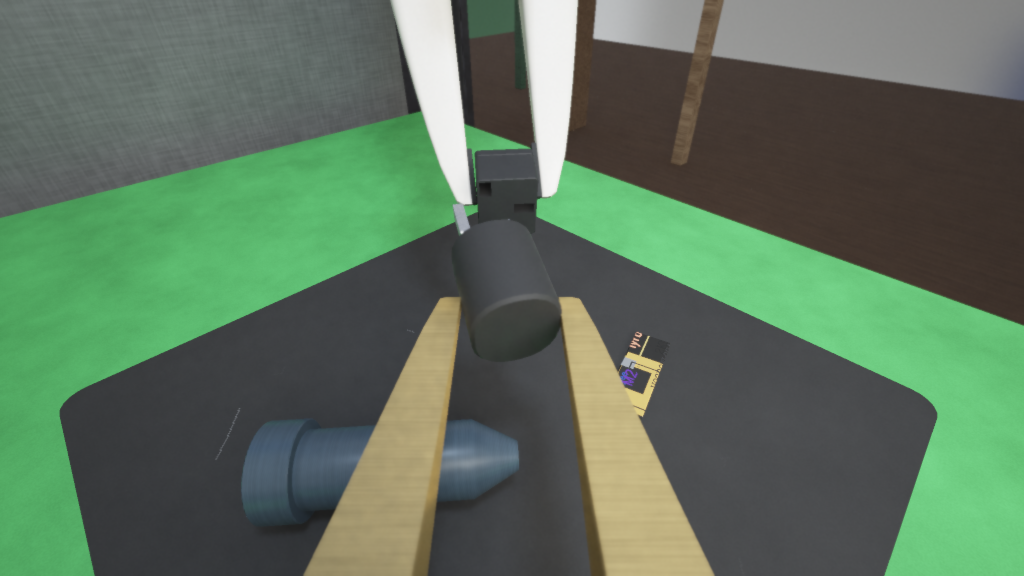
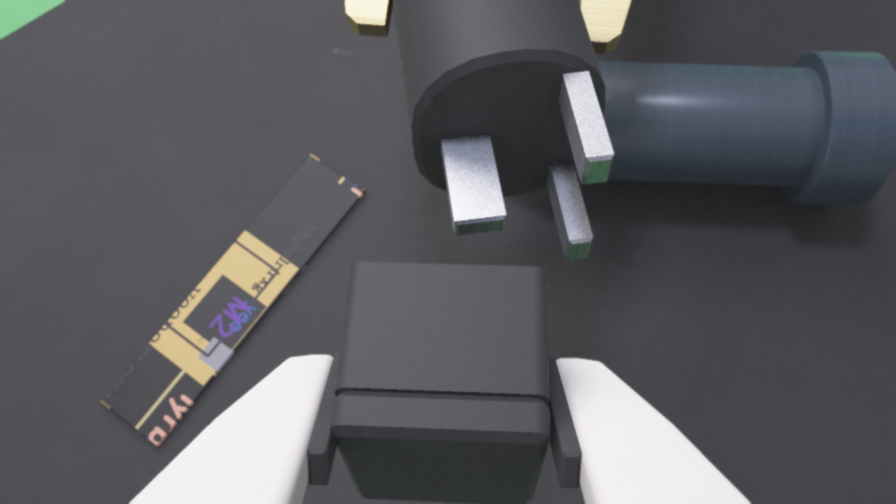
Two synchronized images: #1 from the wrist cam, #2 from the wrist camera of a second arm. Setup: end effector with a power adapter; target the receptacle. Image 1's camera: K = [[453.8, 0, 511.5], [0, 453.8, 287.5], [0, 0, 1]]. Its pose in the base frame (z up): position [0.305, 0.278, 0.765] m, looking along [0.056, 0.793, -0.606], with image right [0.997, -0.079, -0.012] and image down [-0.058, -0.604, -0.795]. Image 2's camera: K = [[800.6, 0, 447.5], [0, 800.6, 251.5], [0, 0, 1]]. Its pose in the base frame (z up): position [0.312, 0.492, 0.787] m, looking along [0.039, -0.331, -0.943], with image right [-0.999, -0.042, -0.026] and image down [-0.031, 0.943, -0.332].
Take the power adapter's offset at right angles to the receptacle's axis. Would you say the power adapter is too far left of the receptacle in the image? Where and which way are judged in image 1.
Yes

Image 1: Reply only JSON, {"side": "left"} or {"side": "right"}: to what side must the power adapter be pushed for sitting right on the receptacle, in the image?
{"side": "right"}

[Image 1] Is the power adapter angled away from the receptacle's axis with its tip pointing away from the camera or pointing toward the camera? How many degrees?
0.9° toward

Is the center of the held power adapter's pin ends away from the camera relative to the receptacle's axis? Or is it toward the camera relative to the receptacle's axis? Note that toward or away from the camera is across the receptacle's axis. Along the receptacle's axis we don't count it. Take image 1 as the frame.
toward

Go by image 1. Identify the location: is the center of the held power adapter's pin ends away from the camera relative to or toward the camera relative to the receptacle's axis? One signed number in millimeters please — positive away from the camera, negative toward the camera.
-4.1

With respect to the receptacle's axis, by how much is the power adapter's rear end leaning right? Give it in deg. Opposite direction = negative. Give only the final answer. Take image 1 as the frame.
10.2

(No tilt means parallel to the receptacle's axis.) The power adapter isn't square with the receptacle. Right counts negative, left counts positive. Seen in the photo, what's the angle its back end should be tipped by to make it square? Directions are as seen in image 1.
10.2°

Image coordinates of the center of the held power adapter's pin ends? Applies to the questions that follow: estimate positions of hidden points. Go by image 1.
(482, 226)

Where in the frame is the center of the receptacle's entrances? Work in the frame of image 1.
(507, 209)

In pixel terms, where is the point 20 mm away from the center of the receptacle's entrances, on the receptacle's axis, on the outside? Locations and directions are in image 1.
(510, 239)

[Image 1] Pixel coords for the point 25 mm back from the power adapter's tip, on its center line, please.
(496, 268)

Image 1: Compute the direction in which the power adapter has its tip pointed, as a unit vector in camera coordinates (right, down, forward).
[-0.26, -0.73, 0.63]

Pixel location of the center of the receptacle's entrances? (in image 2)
(449, 315)

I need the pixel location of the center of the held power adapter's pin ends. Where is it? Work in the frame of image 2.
(528, 221)

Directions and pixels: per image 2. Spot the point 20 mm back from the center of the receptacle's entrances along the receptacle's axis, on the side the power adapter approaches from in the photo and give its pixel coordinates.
(455, 206)

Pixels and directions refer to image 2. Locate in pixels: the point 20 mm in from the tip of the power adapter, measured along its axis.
(506, 124)

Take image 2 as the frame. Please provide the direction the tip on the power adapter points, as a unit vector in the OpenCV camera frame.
[0.13, 0.84, -0.52]

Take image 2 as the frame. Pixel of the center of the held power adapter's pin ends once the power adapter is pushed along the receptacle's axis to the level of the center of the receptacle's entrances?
(528, 307)

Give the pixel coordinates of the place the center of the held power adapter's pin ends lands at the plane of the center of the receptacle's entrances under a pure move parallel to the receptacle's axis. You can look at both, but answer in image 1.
(481, 203)

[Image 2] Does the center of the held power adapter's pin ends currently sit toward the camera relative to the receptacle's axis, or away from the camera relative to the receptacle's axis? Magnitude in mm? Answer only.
3.4 mm toward
